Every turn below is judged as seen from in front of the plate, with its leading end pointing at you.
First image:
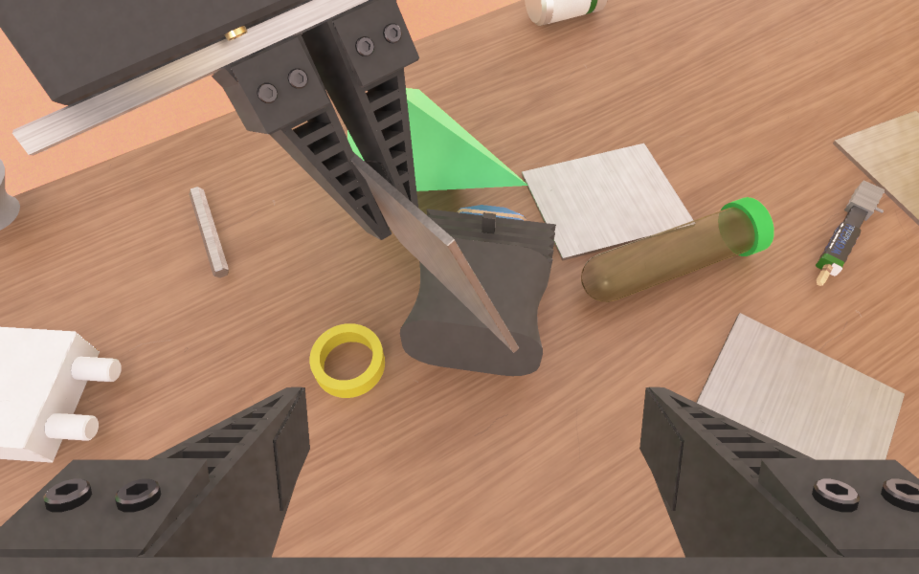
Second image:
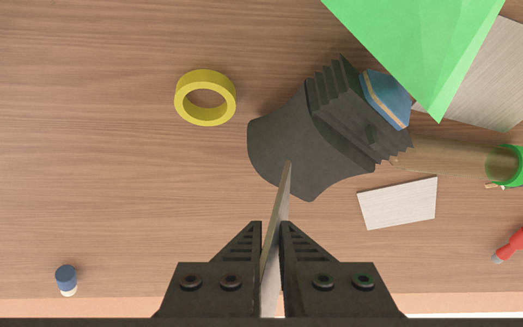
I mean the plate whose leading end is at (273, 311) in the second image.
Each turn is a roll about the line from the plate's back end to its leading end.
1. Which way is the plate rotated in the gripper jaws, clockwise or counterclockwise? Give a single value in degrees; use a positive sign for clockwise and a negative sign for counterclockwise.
-13

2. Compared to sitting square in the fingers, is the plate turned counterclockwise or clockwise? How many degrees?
Counterclockwise, 13°
